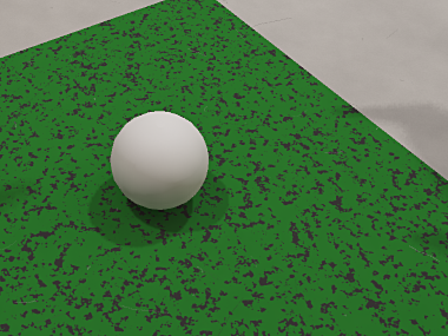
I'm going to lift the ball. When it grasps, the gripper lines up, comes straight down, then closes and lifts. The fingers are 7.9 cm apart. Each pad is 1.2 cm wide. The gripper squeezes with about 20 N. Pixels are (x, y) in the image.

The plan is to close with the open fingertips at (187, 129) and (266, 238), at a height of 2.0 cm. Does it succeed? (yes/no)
no
